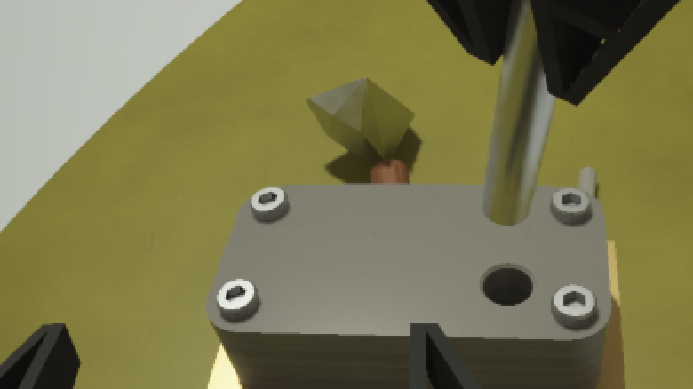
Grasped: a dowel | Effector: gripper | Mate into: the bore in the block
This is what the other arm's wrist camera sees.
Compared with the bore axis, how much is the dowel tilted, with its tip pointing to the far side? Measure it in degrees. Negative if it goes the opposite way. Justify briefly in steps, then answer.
If it were straight, the dowel would be seen about 47° from end-on
It's seen about 40° from end-on
Its rear end leans 47 - 40 = 7° to the near side, so its tip points to the far side
=> 7

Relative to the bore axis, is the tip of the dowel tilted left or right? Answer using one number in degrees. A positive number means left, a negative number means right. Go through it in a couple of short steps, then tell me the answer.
Tip at [505, 205]
20 mm back along its center line: [529, 82]
If it were straight, that would be at [504, 65]
The difference has a component of 24.6 px right
At about 9.83 px/mm, that's 24.6 / 9.83 = 2.5 mm
Its rear end leans asin(2.5 / 20) = 7° that way, so its tip points left
=> 7

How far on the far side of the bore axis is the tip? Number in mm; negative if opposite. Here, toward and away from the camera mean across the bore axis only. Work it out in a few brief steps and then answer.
Tip at [505, 205], bore at [507, 284]
Gap along the axis ≈ 20.5 mm
Pushed straight in, it lands at [506, 312]
Its miss has a component of 28.1 px to the near side
Scale that way ≈ 5.34 px/mm
Offset = 28.1 / 5.34 = 5.3 mm
=> -5.3

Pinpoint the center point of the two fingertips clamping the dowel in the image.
[539, 55]

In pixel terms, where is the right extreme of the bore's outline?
[533, 284]

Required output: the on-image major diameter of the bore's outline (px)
50 px

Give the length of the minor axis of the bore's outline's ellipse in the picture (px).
38 px

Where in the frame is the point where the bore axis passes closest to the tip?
[507, 177]

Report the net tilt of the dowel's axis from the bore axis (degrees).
11°
